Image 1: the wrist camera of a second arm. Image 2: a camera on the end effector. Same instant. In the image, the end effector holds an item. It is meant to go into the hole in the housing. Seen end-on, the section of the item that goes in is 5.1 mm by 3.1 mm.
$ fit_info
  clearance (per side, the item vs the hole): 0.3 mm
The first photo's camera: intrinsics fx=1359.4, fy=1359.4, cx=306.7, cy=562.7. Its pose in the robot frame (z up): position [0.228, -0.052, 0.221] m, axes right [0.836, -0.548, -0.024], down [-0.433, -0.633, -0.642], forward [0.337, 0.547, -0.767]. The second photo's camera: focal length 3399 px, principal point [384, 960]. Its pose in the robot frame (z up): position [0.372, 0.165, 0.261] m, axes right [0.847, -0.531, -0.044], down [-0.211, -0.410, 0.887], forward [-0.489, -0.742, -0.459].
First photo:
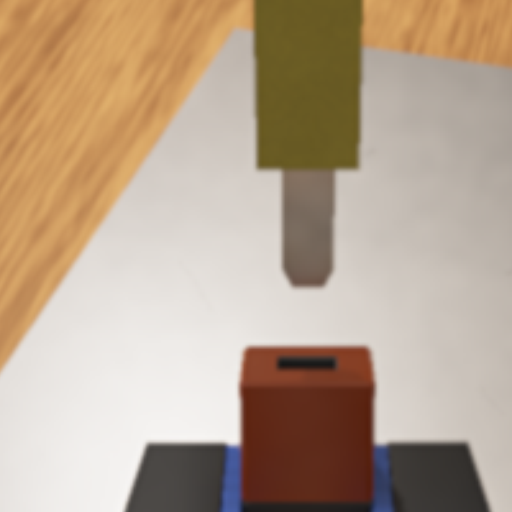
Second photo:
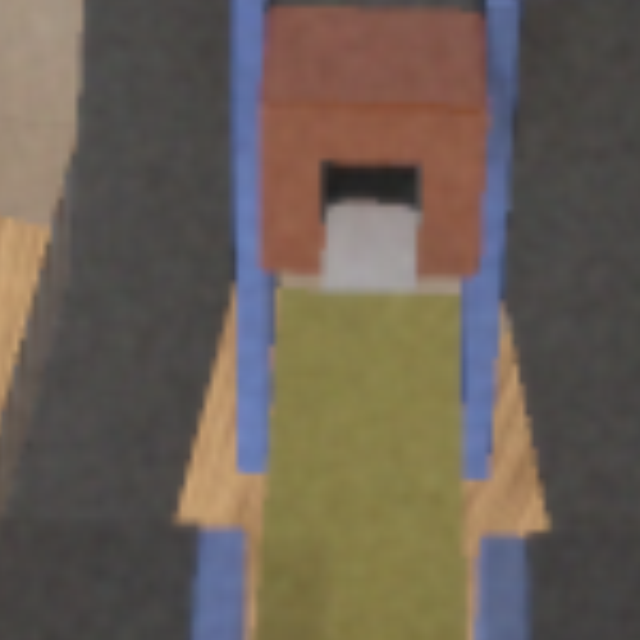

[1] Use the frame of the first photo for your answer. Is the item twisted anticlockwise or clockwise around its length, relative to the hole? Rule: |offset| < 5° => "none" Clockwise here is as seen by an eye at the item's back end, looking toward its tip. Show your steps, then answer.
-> Across its tip, its midline runs from [292, 285] to [323, 285]
Matched to the hole, that would run from [292, 285] to [323, 285]
So it's rolled about 0°
So: none
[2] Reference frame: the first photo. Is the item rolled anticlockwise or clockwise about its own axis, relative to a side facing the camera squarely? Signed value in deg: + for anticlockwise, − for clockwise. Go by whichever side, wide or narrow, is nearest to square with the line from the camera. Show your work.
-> Across its tip, its midline runs from [292, 285] to [323, 285]
Square to the camera, that would run from [292, 285] to [323, 285]
So it's rolled about 0°
So: 0
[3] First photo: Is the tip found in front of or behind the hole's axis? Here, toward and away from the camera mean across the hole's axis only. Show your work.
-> The first photo: tip at [308, 285], hole at [307, 362]
The second photo: tip at [372, 217], hole at [371, 193]
Let g be the gap along the axis, d the offset away from the first photo's camera, and s the offset to the right in the first photo
s ≈ 0.1 mm
In the first photo it looks 7.6 mm out along the axis: 0.94 g + 0.34 d = 7.6
In the second photo it looks 1.3 mm out along the axis: 0.47 g - 0.88 d = 1.3
Solving: g = 7.2 mm, d = 2.4 mm
So: behind
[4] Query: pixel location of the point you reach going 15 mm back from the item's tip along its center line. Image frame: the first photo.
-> [308, 129]
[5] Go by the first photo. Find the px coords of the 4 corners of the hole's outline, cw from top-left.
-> [279, 356], [334, 356], [335, 369], [278, 369]
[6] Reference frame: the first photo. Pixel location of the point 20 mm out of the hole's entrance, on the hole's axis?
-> [307, 159]
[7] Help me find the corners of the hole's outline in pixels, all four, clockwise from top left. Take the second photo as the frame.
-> [323, 164], [420, 167], [418, 222], [323, 219]
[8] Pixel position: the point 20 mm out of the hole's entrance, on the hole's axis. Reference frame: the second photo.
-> [366, 369]
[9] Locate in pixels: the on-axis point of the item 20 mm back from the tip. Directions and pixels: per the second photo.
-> [366, 403]
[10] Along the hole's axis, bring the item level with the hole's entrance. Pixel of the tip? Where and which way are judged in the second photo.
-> [373, 157]
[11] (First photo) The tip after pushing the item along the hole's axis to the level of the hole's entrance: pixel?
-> [308, 355]
